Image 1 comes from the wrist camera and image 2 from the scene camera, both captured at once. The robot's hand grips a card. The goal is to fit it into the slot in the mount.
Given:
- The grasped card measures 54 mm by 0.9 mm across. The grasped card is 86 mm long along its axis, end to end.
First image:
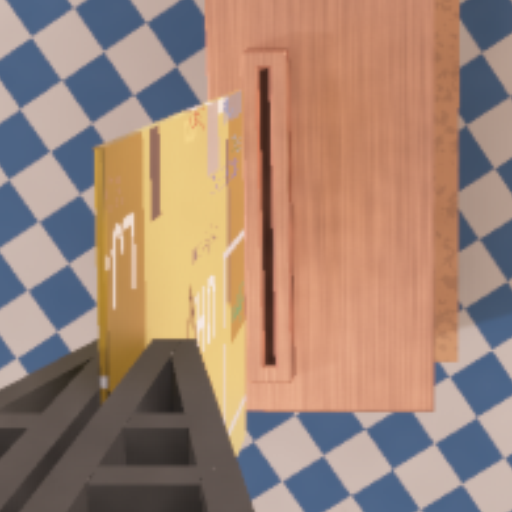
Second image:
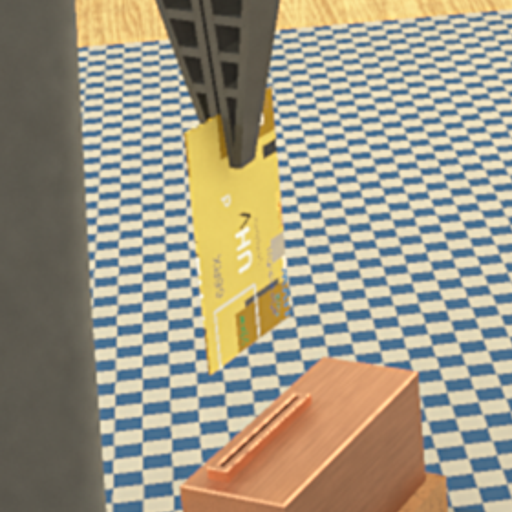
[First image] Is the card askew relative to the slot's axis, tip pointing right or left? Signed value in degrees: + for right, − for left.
0
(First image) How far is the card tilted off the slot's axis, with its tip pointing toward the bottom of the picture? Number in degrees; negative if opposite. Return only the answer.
2
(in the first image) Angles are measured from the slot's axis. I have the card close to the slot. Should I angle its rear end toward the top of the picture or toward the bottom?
Bottom
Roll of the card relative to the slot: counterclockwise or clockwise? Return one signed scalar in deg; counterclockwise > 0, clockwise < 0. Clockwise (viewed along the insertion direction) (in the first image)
0
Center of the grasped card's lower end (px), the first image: [241, 264]
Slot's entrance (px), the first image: [266, 221]
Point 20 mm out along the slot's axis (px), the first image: [252, 245]
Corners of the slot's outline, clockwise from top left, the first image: [258, 72], [268, 72], [274, 364], [264, 364]
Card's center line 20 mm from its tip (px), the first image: [221, 292]
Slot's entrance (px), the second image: [260, 428]
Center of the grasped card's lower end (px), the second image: [250, 344]
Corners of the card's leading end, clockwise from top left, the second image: [210, 373], [286, 317], [288, 317], [213, 373]
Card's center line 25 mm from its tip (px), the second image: [244, 278]
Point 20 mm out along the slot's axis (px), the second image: [254, 379]
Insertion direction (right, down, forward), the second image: [0.03, 0.89, 0.45]
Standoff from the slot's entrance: 34 mm
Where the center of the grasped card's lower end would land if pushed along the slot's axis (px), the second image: [260, 428]
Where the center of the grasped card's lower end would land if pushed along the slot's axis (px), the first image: [267, 221]
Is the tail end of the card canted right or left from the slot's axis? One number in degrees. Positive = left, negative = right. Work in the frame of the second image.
-1
